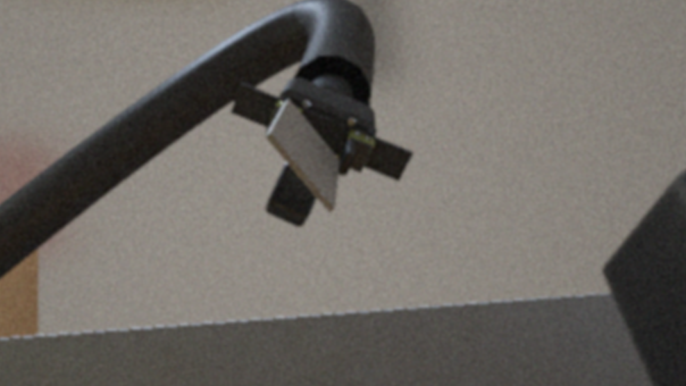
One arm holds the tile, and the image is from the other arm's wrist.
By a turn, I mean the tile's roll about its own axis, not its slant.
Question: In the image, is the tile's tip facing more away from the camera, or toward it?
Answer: Toward
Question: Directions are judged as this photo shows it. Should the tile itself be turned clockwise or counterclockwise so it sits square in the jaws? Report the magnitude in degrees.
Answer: 29° counterclockwise
